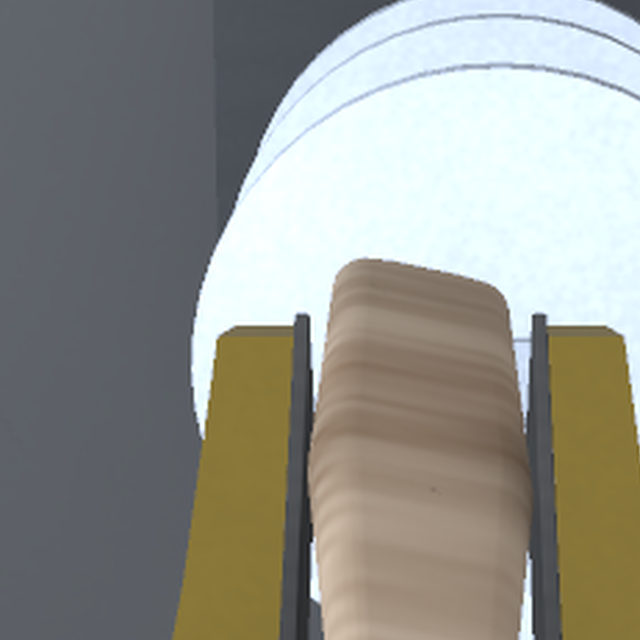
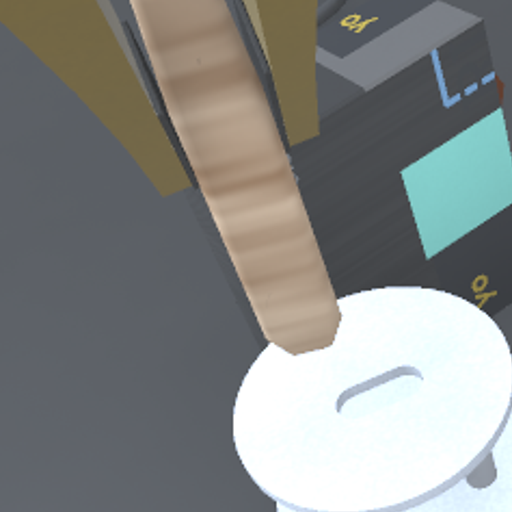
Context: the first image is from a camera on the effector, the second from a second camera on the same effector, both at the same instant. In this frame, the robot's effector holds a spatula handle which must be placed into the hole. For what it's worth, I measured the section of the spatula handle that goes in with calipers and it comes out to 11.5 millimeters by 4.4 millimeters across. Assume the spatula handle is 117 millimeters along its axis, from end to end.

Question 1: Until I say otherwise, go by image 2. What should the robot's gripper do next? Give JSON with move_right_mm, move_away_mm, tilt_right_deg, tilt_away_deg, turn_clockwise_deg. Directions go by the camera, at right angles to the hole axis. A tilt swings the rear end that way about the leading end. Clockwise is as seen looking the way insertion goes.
{"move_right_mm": 6.6, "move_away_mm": -8.4, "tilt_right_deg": -2, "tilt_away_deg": -1, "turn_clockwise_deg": -12}
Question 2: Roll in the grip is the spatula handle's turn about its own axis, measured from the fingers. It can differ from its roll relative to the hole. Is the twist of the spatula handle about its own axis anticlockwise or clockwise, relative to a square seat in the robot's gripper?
clockwise
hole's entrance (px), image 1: (517, 383)
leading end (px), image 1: (420, 286)
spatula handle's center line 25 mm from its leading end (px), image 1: (420, 402)
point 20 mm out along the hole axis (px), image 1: (520, 489)
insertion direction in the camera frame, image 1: [0.03, -0.22, 0.97]
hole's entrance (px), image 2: (379, 392)
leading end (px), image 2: (311, 345)
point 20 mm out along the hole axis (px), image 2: (340, 289)
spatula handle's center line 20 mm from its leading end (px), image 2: (267, 233)
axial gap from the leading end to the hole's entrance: 5.6 mm
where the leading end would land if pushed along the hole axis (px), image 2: (322, 371)
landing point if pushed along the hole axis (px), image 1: (423, 263)
